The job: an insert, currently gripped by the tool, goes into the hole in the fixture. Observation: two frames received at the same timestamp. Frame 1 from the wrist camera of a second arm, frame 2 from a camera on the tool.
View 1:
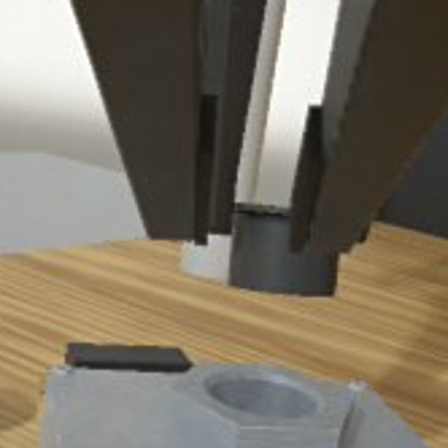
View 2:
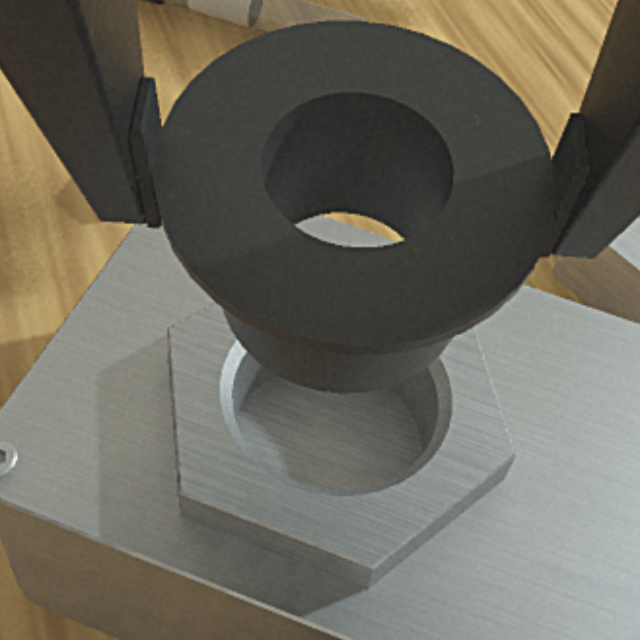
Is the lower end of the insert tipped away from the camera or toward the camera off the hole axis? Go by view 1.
toward
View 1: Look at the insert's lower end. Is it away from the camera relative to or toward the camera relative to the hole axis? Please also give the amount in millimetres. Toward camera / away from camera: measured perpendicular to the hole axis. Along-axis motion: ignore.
away, 4.6 mm
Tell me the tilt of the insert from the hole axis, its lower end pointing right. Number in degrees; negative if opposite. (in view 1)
4
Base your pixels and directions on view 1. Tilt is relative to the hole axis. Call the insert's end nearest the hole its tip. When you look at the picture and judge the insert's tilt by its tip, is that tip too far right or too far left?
The tip is too far right.
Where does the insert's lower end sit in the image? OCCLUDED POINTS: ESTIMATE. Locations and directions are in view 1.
(281, 289)
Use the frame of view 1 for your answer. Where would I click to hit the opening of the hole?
(264, 393)
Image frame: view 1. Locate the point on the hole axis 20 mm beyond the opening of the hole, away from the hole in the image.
(275, 333)
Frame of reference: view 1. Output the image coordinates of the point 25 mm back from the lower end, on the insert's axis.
(289, 209)
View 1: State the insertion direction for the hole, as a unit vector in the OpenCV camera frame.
[-0.16, 0.96, 0.24]
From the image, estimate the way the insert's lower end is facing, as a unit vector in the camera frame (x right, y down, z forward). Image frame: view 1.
[-0.09, 0.99, 0.08]
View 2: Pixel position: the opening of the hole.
(337, 389)
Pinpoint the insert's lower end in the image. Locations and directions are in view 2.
(343, 279)
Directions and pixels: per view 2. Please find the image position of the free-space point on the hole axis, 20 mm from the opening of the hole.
(351, 316)
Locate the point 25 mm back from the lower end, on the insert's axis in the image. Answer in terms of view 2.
(357, 170)
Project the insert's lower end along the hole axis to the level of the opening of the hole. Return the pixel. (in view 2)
(321, 407)
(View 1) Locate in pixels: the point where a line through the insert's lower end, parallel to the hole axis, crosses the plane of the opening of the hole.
(264, 387)
